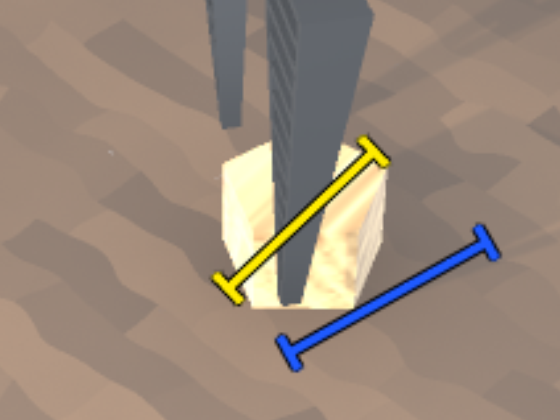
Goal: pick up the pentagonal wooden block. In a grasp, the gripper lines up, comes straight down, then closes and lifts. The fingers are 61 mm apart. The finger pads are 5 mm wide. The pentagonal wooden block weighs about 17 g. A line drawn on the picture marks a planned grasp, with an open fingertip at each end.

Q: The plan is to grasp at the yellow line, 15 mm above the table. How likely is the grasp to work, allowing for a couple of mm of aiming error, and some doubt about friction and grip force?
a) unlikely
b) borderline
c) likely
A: c
